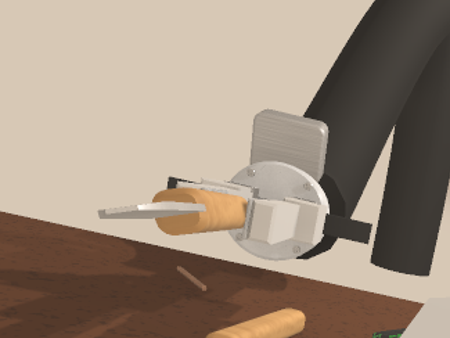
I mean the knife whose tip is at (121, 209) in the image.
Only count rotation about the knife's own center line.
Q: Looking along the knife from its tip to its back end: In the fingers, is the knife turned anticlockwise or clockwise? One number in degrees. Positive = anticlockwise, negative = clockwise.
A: 22.1
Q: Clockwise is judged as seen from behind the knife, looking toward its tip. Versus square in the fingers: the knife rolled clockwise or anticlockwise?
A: Clockwise
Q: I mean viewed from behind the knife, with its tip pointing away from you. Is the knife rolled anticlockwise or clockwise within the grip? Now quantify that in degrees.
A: Clockwise, 22.1°
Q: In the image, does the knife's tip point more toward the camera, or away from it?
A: Toward
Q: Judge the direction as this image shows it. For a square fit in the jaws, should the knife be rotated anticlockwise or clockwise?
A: Clockwise
